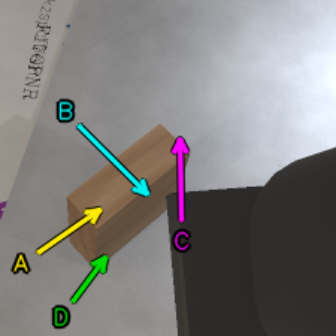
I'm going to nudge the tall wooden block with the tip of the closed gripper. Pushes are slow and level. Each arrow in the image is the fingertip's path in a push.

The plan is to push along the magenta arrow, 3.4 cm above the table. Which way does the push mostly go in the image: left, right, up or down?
up

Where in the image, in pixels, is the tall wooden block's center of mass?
[125, 200]

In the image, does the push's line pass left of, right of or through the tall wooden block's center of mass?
Right of it

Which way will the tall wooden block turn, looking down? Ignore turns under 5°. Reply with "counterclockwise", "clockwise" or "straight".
counterclockwise
